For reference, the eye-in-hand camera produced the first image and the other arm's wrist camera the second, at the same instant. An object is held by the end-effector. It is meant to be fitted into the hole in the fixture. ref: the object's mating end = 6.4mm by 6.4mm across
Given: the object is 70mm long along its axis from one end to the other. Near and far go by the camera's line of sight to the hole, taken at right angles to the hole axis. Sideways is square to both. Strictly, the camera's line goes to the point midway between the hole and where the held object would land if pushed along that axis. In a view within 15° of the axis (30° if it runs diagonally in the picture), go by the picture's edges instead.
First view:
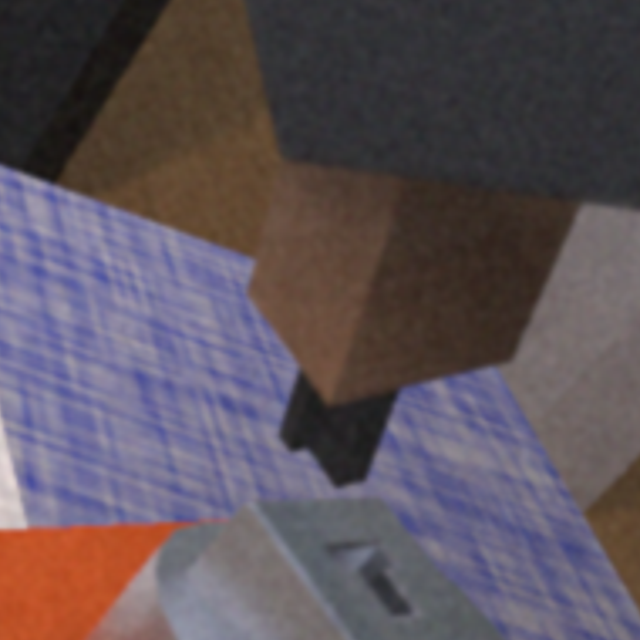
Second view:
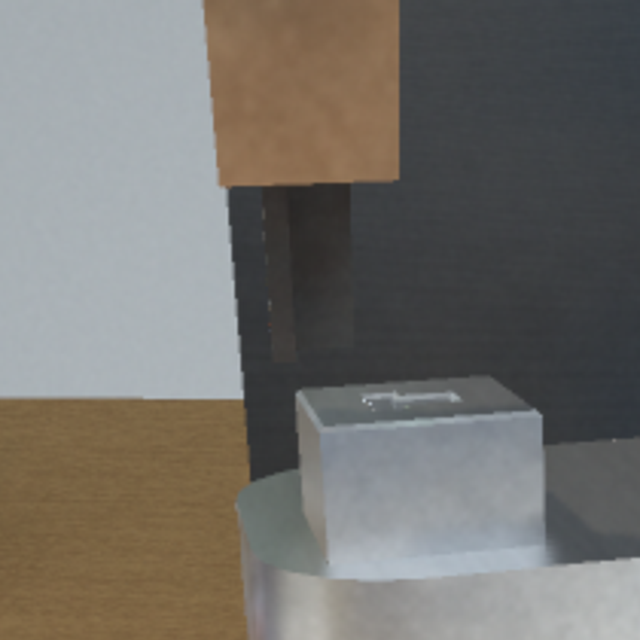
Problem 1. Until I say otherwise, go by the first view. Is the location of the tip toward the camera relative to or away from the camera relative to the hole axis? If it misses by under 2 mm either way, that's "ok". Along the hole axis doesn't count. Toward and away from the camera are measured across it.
ok
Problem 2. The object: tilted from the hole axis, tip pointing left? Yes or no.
no
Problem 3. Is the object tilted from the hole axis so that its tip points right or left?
right
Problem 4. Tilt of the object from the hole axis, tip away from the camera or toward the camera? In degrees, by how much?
21° away
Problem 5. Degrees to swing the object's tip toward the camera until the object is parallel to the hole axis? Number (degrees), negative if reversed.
21
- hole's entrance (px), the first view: [380, 579]
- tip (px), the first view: [329, 457]
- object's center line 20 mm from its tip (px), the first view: [383, 304]
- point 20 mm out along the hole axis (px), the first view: [522, 425]
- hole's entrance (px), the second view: [412, 399]
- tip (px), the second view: [312, 339]
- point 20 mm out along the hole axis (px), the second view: [400, 146]
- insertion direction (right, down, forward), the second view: [0.04, 0.94, 0.33]
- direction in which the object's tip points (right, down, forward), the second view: [-0.03, 0.73, 0.68]
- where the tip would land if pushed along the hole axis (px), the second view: [317, 415]
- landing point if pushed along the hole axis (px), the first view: [292, 501]
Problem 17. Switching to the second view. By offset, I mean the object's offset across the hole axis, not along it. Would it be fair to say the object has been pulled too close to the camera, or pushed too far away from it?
pulled
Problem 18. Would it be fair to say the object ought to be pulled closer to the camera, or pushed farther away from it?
pushed
